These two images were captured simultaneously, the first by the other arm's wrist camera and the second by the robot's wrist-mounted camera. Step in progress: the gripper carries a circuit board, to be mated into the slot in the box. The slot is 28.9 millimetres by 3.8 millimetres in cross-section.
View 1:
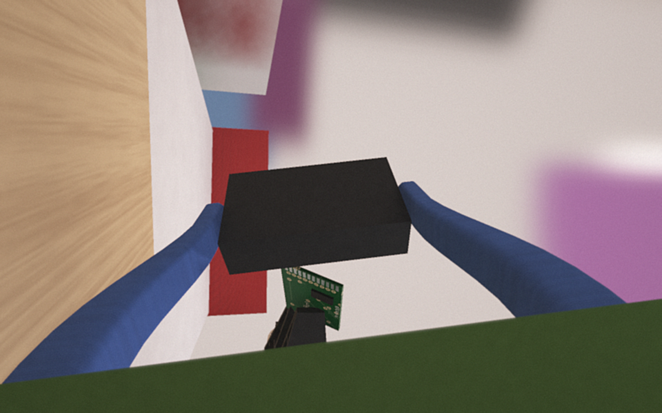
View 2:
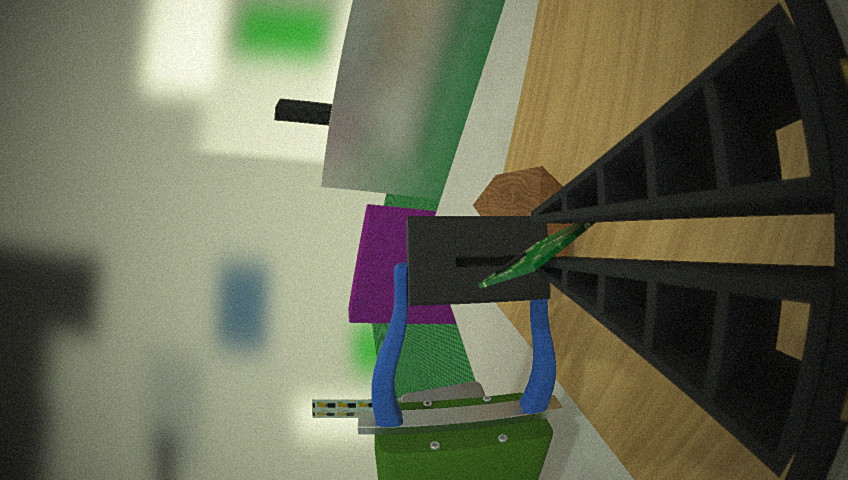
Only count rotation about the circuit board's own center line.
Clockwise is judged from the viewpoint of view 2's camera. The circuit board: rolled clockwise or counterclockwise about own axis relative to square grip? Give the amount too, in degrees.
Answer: Counterclockwise, 31°
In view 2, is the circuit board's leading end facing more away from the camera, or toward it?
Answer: Away
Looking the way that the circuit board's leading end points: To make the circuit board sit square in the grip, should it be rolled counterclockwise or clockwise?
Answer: Clockwise
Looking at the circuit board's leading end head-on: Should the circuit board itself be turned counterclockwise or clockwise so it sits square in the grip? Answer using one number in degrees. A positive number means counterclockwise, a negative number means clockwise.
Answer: 31
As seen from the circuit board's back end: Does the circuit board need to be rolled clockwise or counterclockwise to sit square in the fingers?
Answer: Clockwise
